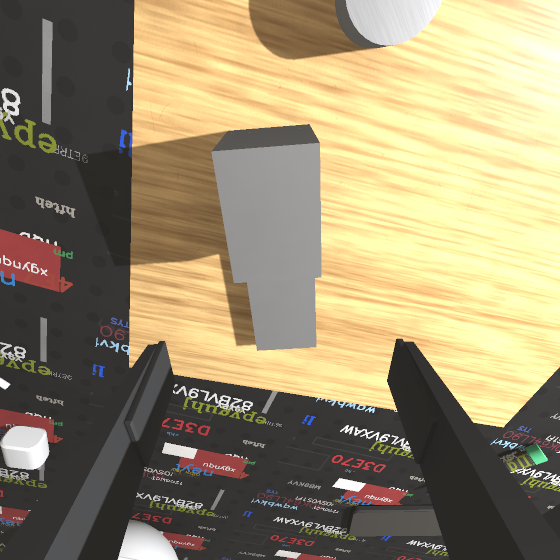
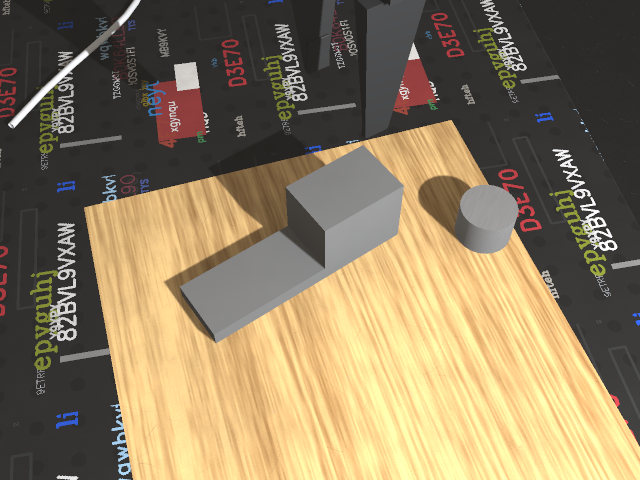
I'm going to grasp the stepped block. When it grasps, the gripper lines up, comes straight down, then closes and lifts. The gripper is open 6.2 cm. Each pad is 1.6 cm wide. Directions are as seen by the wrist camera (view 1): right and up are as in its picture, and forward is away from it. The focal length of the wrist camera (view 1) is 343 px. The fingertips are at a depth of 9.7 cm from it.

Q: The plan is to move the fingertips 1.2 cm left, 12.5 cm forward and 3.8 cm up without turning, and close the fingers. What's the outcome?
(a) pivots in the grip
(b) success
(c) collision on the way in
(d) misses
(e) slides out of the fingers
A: c
